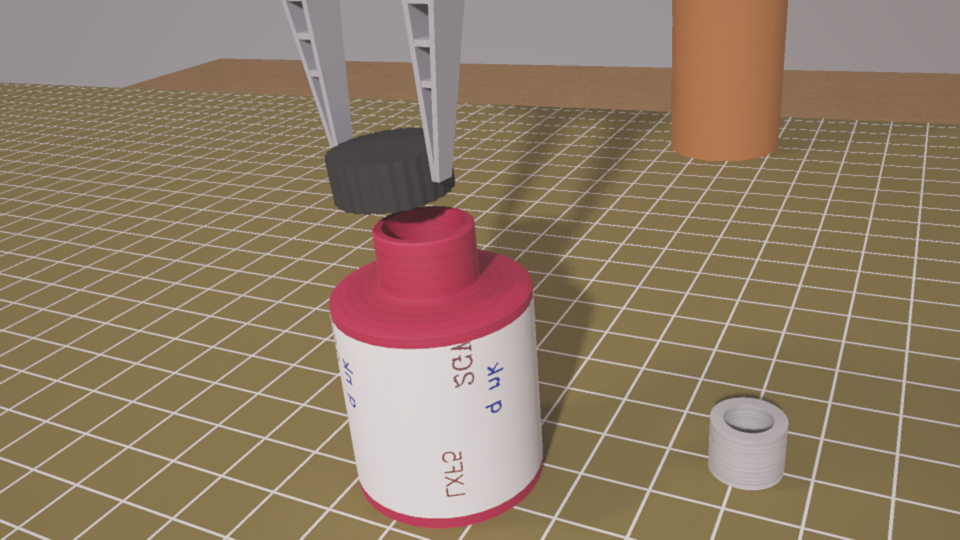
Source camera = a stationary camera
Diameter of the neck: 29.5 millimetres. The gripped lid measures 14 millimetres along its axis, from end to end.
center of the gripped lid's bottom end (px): (395, 191)
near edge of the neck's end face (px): (426, 242)
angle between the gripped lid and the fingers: 3°
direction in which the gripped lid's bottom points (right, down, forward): [0.14, 0.90, 0.42]
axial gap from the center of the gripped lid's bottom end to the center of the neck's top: 6 mm
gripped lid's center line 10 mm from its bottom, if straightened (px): (390, 159)
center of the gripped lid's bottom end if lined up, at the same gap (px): (420, 202)
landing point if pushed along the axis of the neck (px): (397, 211)

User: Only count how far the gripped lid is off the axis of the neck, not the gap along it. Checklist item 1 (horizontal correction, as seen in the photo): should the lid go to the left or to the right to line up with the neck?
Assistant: Right

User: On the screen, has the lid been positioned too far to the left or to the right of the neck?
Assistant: It has been positioned too far to the left.

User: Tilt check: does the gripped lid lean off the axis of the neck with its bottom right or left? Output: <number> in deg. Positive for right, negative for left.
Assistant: +3

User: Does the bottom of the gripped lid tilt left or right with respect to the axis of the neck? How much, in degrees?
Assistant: right, 3°

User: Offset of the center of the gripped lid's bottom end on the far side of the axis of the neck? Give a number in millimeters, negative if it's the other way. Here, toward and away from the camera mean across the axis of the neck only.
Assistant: +12

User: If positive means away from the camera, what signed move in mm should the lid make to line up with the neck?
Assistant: -12 mm
